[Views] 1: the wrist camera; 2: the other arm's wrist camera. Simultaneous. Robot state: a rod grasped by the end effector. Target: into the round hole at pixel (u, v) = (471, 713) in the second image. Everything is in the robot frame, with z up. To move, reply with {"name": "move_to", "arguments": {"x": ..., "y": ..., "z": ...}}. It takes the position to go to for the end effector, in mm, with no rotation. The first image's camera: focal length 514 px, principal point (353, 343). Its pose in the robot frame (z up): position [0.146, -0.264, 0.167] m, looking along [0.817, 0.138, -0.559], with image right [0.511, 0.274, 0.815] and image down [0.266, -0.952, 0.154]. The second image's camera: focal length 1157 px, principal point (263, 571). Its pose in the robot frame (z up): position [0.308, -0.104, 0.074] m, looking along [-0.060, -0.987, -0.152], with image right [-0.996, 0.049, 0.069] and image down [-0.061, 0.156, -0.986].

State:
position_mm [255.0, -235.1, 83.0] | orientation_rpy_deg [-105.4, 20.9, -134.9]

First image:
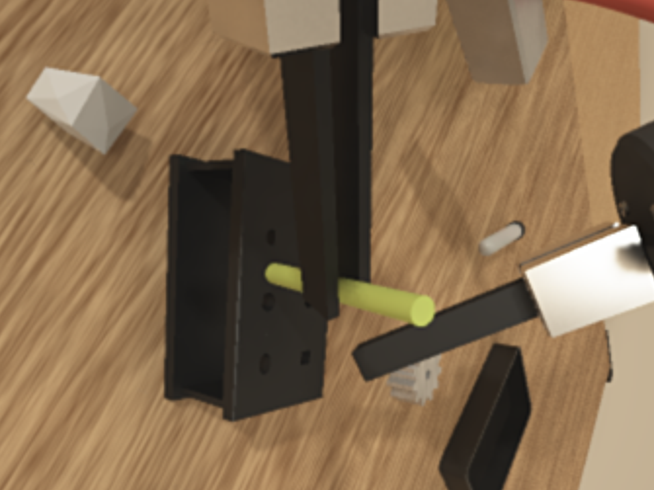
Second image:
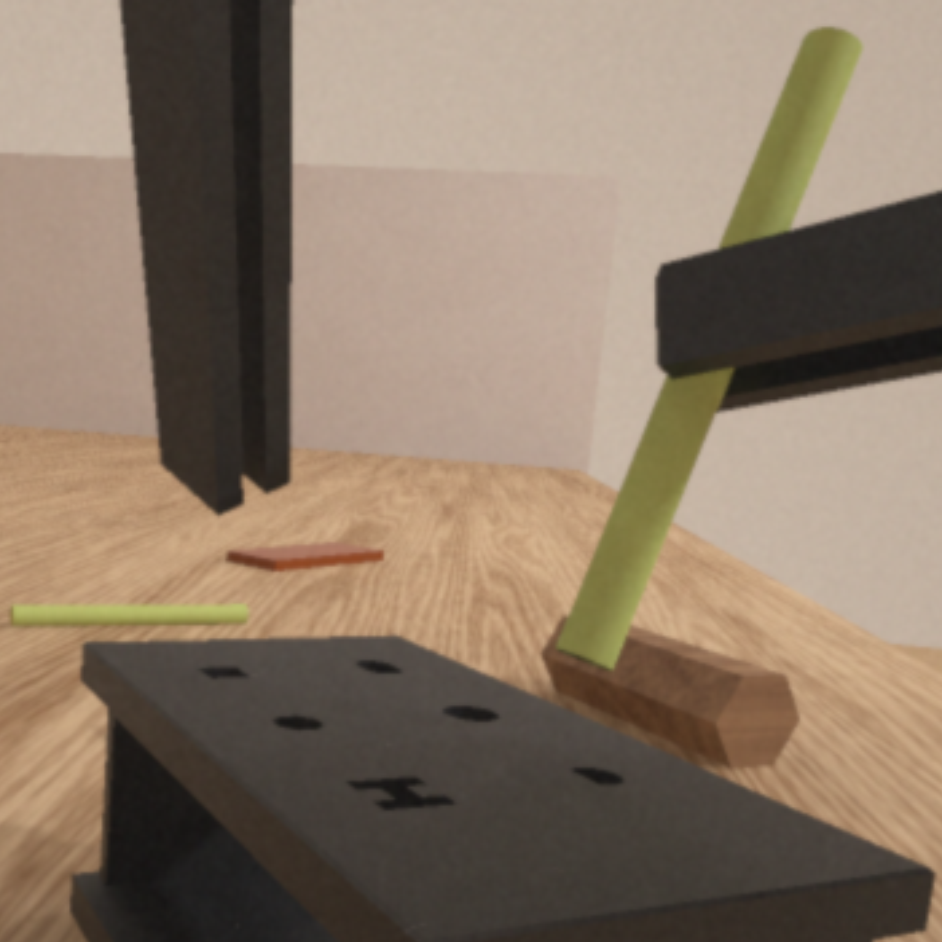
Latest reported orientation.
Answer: [-105.4, 20.9, -134.9]

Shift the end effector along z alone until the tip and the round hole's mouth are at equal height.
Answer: {"name": "move_to", "arguments": {"x": 255.0, "y": -235.1, "z": 74.2}}
